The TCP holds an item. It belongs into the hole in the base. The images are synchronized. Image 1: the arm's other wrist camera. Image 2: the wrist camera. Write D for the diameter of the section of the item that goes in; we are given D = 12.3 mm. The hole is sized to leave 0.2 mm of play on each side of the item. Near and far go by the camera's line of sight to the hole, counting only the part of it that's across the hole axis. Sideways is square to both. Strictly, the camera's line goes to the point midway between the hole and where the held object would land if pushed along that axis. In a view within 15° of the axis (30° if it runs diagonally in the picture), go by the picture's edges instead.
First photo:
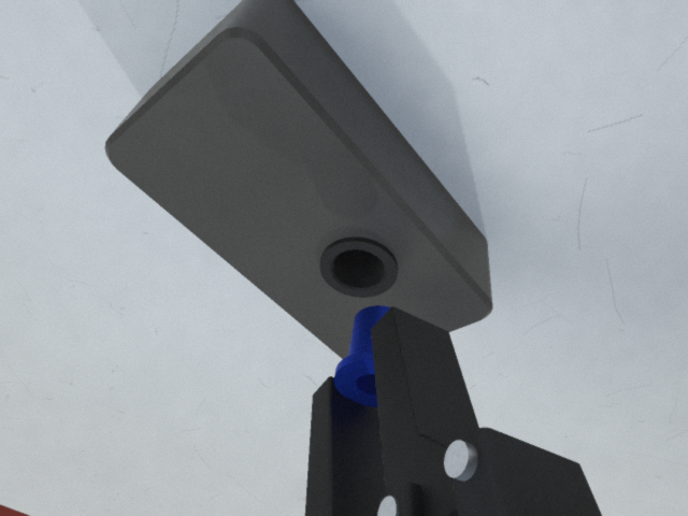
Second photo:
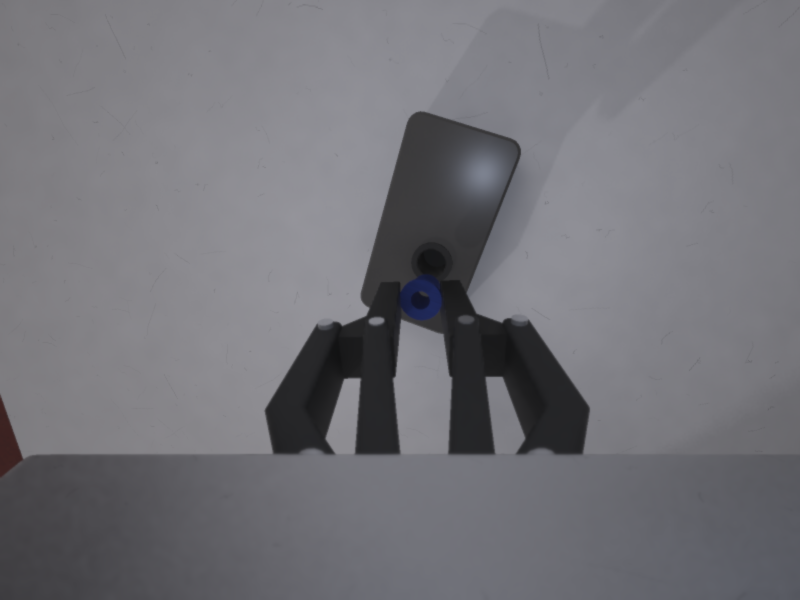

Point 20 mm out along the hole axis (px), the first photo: (347, 336)

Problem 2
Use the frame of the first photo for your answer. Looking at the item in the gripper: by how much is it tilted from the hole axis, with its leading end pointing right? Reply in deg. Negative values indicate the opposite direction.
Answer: 0
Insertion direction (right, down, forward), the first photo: [0.14, -0.68, 0.72]

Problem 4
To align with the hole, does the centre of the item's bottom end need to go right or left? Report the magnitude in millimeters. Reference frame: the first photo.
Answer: Left, 6.9 mm

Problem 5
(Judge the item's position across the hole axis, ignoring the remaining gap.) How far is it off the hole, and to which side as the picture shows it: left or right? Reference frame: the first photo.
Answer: 6.9 mm to the right
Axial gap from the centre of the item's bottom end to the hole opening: 11.5 mm
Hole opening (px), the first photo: (358, 270)
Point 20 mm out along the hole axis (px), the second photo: (424, 274)
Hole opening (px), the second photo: (431, 263)
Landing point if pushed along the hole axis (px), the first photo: (385, 287)
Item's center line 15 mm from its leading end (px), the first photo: (374, 379)

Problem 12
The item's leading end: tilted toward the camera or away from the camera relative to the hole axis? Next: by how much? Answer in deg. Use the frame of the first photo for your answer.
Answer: 0°
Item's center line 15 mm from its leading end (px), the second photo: (420, 299)
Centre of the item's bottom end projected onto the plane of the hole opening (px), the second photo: (430, 280)
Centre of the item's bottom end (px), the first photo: (380, 323)

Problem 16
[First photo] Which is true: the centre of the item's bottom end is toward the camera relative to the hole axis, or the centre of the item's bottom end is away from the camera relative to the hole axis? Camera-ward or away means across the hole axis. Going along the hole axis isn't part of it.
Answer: Away

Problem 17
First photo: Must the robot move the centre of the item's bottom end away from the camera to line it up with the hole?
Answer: No
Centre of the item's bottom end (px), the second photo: (426, 288)
